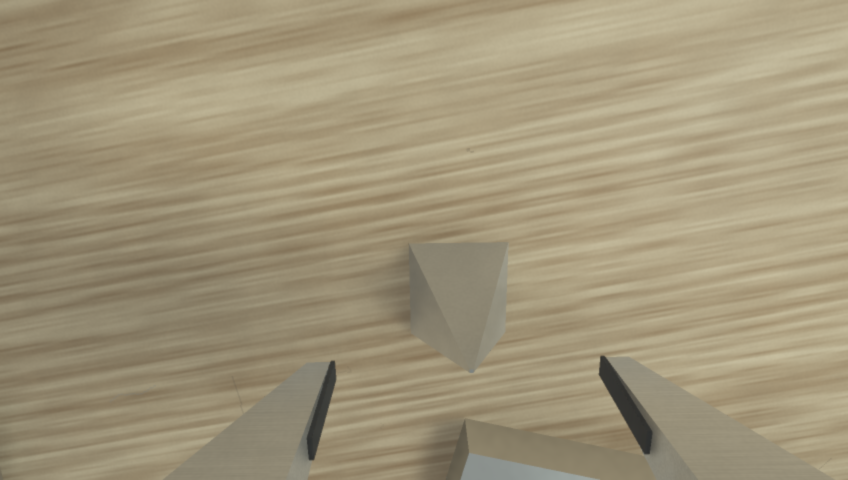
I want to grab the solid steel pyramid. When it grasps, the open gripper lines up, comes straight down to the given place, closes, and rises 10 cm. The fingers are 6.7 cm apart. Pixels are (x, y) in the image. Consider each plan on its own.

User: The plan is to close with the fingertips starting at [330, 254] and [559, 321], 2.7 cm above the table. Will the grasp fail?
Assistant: Yes.

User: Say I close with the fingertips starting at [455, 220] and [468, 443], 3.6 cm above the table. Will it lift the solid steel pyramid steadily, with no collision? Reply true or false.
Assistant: true

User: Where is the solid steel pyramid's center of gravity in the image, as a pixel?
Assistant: [461, 305]

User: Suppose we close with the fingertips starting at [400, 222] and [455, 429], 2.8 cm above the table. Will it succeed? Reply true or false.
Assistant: false

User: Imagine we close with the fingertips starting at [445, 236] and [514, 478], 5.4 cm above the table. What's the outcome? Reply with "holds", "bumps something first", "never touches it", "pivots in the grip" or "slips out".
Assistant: never touches it

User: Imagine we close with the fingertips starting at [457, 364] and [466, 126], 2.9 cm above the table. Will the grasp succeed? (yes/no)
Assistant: yes
